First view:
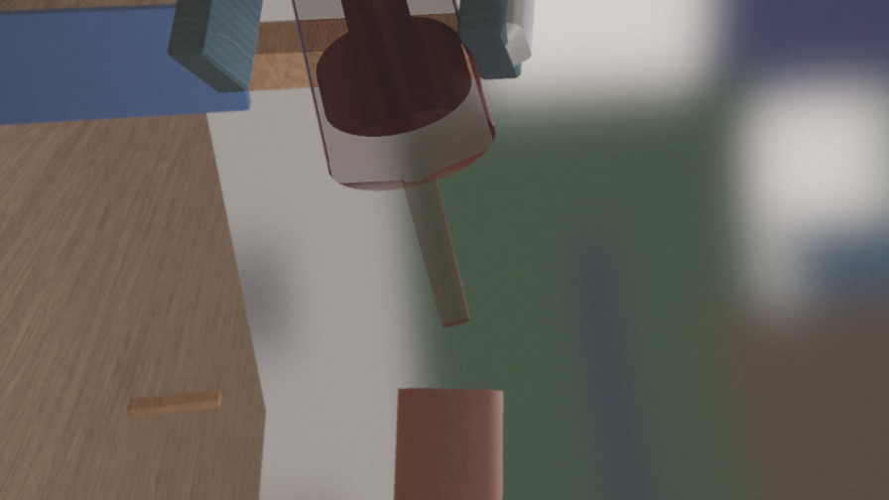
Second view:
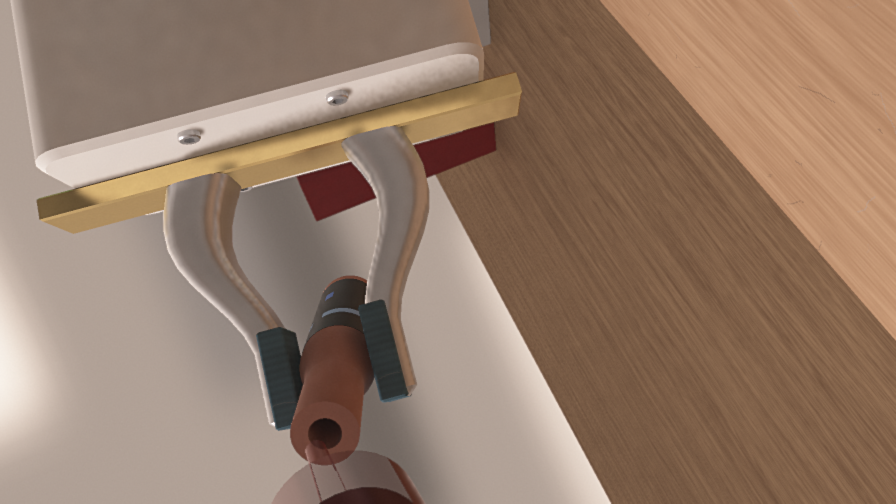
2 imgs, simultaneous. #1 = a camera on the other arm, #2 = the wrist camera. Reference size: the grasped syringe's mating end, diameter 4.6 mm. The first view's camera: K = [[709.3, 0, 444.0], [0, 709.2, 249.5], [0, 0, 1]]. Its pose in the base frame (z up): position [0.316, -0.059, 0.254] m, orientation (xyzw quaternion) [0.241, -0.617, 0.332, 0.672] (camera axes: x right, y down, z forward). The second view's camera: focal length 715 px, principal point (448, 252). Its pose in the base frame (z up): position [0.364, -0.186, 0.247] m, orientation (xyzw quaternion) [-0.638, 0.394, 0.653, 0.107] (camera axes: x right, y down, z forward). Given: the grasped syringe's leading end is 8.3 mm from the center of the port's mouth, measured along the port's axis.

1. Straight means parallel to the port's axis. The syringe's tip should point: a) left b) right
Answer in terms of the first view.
a
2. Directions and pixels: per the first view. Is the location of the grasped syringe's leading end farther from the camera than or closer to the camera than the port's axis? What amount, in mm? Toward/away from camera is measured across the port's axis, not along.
1 mm closer
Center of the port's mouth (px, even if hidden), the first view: (450, 390)
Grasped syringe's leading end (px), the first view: (455, 323)
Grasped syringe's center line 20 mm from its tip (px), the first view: (419, 179)
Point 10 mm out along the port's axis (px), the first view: (452, 311)
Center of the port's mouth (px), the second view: (325, 433)
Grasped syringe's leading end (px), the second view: (315, 449)
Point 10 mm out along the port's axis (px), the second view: (319, 460)
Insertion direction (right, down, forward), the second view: [-0.08, -0.22, 0.97]
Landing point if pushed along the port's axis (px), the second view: (320, 428)
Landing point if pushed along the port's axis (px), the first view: (454, 390)
